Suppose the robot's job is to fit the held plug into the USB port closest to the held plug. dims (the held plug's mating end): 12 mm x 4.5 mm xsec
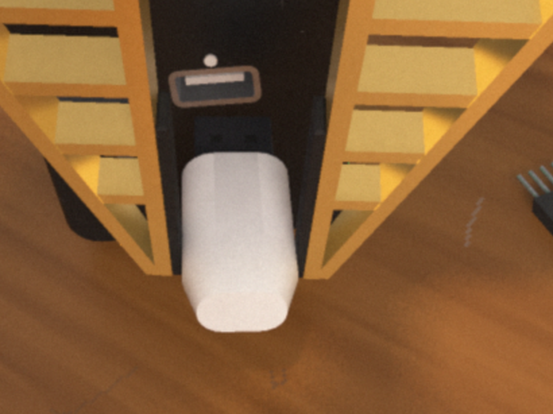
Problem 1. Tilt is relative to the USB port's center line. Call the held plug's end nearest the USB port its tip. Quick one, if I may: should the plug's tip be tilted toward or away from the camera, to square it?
Toward
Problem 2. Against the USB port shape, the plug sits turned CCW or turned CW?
CW
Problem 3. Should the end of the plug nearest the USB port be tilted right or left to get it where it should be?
right
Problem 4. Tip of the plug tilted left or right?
Left
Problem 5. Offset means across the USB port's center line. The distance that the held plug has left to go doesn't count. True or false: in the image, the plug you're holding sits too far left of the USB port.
False
